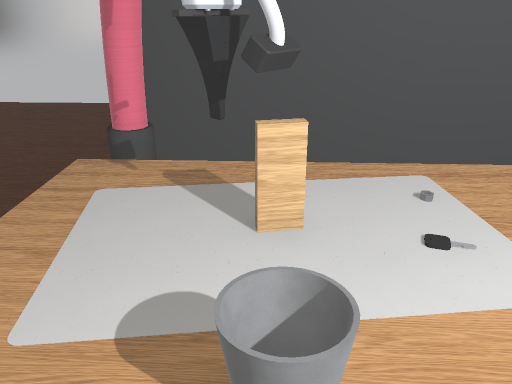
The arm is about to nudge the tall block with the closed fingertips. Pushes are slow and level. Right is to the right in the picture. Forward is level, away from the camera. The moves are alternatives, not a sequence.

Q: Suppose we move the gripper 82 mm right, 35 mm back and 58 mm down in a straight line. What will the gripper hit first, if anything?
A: The tall block

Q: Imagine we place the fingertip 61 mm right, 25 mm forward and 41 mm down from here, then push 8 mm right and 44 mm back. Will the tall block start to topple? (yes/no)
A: yes
